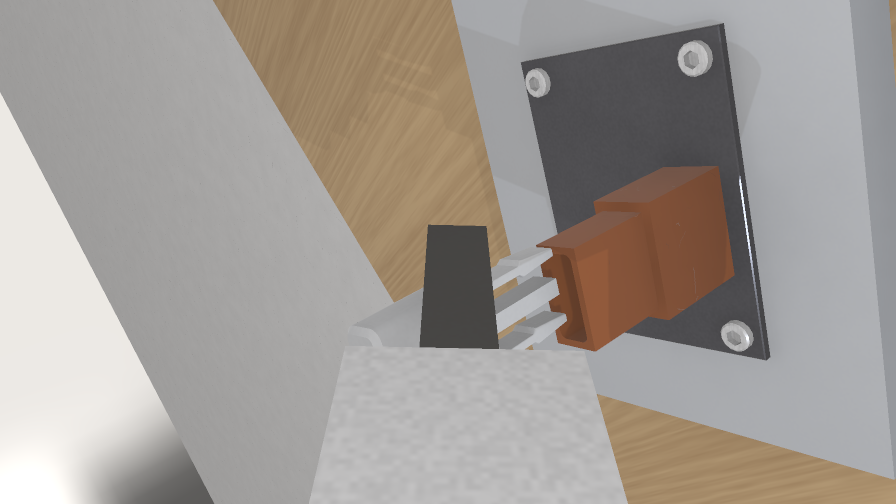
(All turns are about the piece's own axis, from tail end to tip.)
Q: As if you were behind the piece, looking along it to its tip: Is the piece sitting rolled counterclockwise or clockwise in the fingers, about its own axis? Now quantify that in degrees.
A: counterclockwise, 18 degrees

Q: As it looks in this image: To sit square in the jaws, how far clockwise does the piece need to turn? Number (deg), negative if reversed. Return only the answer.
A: 18

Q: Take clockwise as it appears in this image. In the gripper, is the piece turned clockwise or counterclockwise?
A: counterclockwise

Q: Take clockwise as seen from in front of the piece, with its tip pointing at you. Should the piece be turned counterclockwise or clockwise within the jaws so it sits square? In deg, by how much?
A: counterclockwise, 18 degrees
